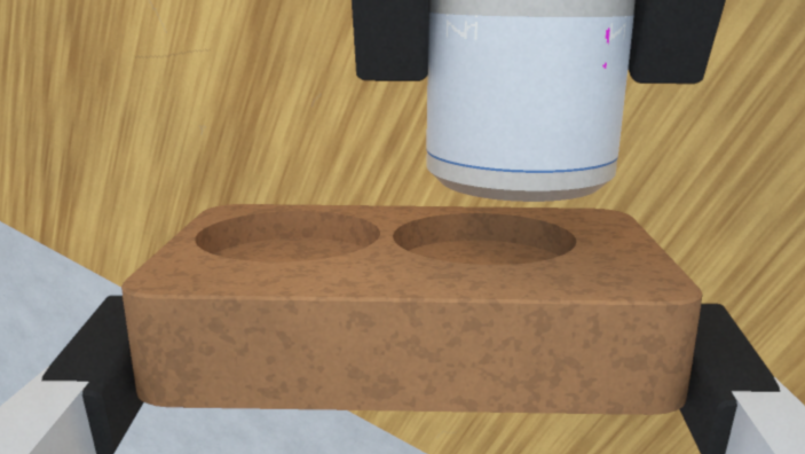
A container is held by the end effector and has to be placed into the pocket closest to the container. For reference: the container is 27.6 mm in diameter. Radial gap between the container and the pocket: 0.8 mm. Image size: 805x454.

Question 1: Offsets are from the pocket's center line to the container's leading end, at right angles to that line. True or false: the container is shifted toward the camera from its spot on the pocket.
True

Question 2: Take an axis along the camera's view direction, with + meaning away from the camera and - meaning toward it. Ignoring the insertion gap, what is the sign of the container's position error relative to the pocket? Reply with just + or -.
-

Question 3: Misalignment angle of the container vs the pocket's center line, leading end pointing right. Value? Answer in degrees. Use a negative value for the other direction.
0

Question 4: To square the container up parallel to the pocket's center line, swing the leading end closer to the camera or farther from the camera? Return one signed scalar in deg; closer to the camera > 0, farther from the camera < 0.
+1

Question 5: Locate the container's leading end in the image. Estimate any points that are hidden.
(519, 180)

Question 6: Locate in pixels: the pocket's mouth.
(483, 236)

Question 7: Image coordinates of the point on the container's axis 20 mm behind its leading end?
(528, 38)

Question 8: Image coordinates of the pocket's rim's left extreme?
(393, 232)

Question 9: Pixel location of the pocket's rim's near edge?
(480, 264)

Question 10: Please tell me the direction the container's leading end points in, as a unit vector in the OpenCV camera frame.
[-0.01, 0.92, 0.39]

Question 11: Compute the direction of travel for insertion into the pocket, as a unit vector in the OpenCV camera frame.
[-0.01, 0.93, 0.37]

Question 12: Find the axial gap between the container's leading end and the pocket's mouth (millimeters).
10.2 mm

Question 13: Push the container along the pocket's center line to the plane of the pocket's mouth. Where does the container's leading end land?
(515, 246)

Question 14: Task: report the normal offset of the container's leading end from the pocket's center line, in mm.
7.2 mm
